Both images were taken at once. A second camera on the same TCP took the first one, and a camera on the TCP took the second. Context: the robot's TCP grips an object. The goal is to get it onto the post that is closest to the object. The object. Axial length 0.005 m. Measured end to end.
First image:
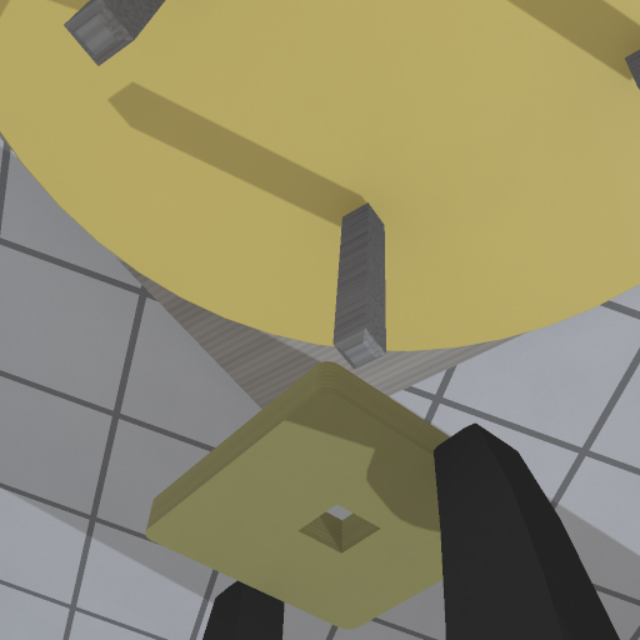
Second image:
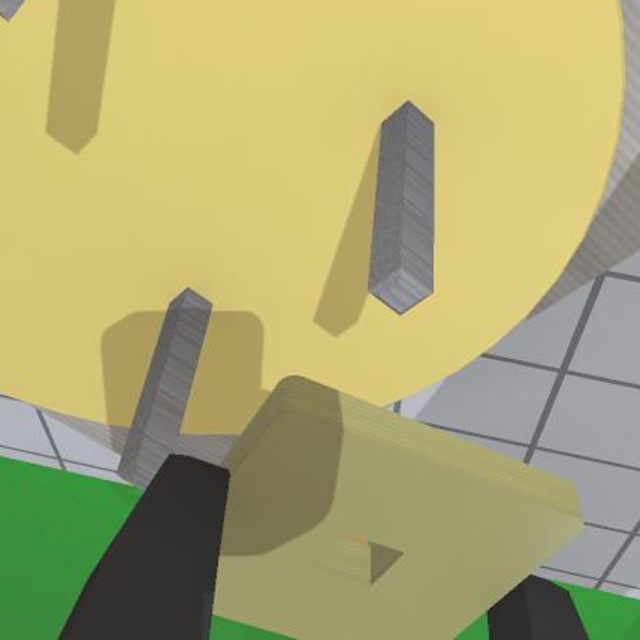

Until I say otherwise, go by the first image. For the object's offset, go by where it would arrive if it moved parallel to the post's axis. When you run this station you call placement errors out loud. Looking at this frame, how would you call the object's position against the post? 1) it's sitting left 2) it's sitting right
1
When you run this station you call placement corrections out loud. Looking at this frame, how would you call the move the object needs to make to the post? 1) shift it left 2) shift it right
2
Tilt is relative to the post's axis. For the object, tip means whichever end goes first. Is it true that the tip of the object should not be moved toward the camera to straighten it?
Yes
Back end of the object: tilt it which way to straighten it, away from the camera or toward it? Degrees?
Toward the camera, 4°
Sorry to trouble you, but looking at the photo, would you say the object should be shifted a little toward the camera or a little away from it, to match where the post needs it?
away
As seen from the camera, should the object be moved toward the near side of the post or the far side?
far
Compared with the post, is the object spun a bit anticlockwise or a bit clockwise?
anticlockwise
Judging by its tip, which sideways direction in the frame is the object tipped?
Left
